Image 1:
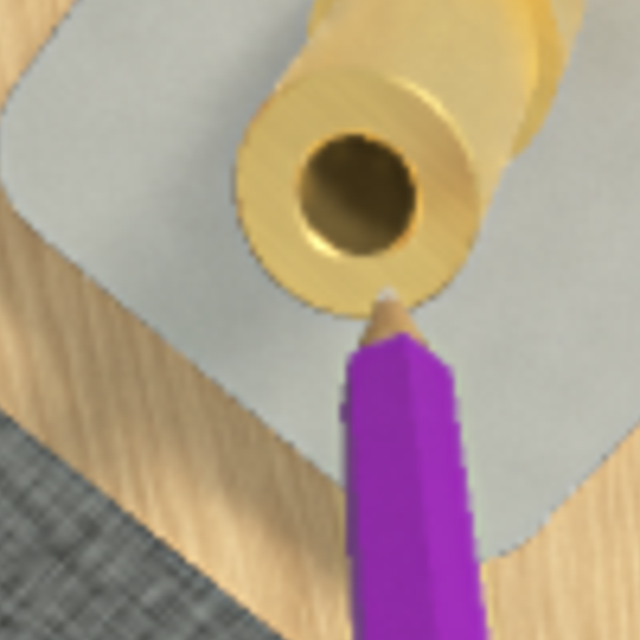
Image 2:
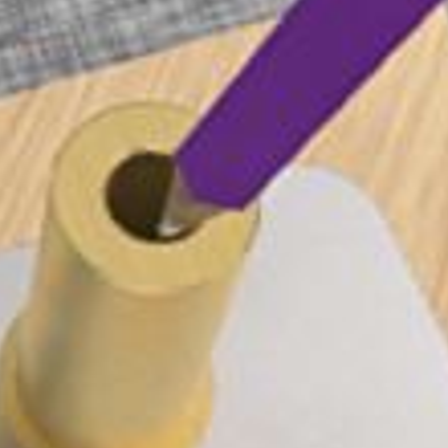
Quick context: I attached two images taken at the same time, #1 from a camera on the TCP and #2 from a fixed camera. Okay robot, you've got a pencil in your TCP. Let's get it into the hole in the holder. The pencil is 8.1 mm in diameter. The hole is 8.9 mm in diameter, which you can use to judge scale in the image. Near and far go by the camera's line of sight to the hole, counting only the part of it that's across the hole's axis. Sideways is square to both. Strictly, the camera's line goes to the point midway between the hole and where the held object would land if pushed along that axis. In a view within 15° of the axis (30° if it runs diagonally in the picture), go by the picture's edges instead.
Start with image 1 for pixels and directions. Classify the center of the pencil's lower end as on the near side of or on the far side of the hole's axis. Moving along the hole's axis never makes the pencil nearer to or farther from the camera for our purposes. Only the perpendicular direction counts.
far side

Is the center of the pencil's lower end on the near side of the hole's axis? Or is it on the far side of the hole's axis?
far side

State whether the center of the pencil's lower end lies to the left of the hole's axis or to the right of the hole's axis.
right

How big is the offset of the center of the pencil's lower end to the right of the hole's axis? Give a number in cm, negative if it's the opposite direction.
0.50

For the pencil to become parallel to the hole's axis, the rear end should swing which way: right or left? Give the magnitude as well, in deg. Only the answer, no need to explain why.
left, 10 degrees
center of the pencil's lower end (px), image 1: (386, 291)
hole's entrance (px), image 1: (356, 198)
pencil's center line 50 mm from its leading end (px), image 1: (415, 605)
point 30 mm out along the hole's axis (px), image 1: (284, 331)
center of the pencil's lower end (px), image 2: (164, 232)
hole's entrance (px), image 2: (155, 194)
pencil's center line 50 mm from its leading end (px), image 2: (356, 13)
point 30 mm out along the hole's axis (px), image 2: (200, 27)
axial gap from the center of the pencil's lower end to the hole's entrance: 0.52 cm
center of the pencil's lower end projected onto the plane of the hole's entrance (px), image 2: (157, 256)
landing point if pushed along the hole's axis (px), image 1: (396, 269)
